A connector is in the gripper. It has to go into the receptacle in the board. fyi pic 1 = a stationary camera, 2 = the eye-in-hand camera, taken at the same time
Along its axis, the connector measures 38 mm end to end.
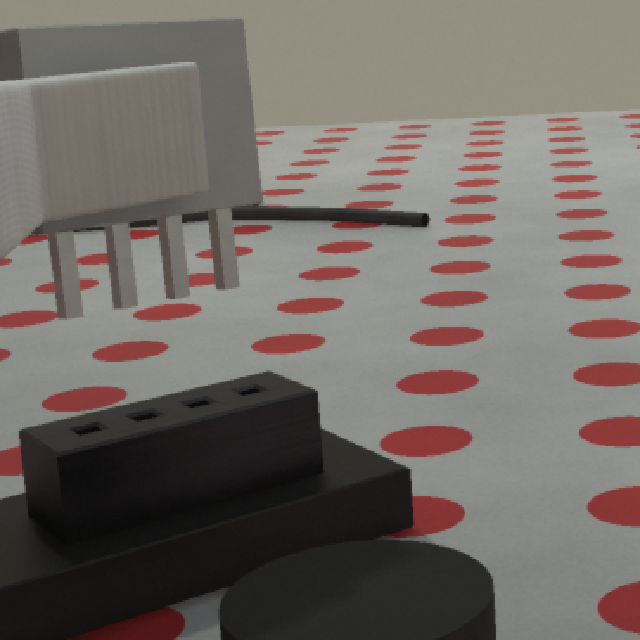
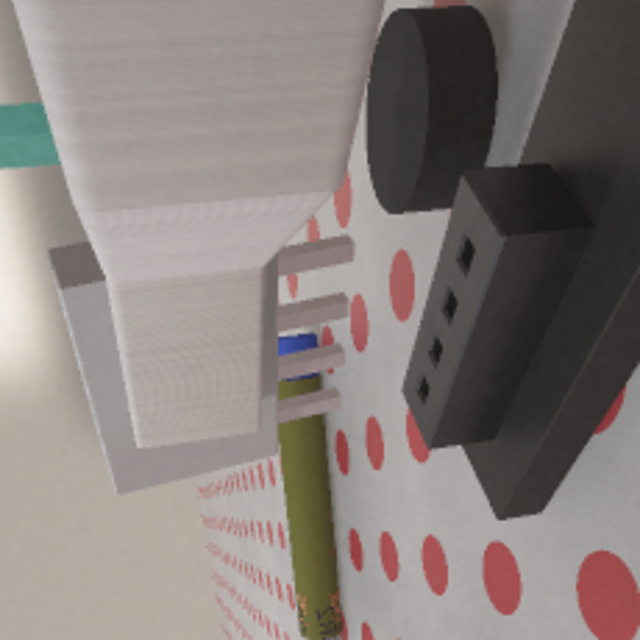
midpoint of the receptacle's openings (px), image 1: (172, 408)
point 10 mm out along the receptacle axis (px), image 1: (165, 339)
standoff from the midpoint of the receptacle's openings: 16 mm
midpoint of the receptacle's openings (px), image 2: (441, 328)
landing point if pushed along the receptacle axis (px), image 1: (163, 411)
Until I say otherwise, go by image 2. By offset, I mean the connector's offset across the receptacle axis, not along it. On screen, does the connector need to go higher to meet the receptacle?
No
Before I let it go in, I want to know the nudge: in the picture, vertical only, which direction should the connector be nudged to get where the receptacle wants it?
Down
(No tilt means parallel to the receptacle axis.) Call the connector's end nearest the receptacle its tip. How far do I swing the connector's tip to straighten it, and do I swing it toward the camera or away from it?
4°, toward the camera
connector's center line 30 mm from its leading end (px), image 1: (126, 83)
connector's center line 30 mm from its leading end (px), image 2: (142, 374)
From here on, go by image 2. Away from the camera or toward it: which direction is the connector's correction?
Away from the camera.
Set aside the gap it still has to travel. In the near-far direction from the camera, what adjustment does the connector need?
Move it farther from the camera.
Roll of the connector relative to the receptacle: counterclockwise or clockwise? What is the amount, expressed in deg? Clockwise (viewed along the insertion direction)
counterclockwise, 6°
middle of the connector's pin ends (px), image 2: (343, 330)
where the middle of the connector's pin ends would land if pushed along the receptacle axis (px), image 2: (443, 317)
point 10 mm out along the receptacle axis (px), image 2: (379, 336)
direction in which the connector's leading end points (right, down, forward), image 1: [0.09, 0.99, 0.09]
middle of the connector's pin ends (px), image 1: (152, 302)
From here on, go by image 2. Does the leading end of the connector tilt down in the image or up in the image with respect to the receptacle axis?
up
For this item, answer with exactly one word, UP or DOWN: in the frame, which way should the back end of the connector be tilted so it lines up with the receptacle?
UP
